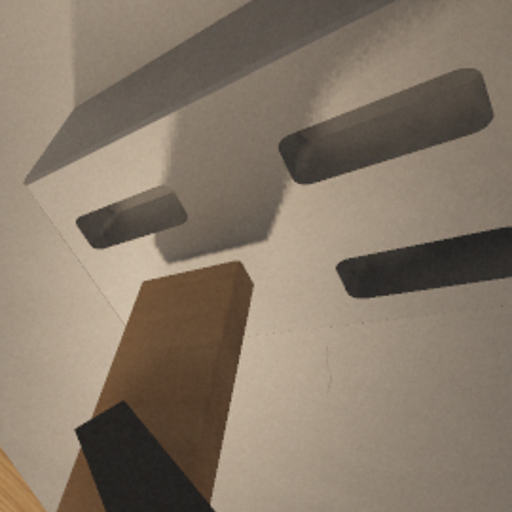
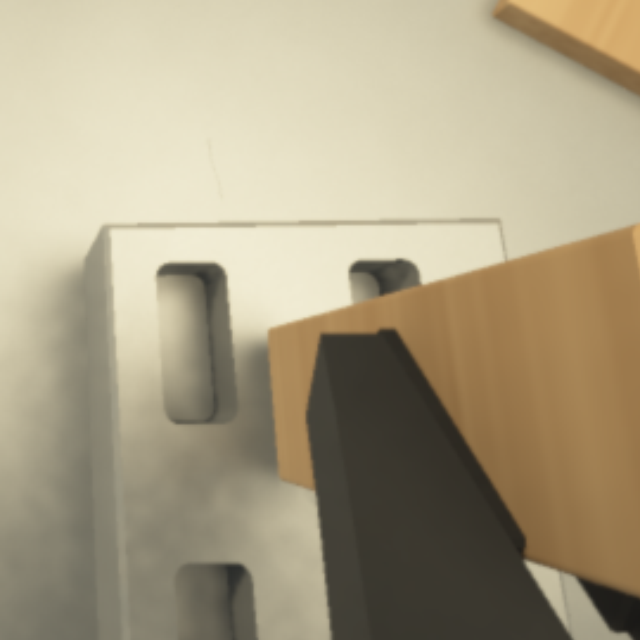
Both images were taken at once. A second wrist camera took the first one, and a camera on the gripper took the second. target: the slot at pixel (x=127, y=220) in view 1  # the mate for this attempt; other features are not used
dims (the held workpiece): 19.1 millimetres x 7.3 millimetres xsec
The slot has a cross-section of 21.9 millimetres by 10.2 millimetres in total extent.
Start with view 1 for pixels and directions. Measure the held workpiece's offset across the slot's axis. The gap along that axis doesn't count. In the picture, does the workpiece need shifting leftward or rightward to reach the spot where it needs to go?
It needs shifting leftward.

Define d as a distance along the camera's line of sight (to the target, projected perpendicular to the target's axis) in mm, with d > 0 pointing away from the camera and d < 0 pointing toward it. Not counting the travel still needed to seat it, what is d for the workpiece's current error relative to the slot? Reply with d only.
7
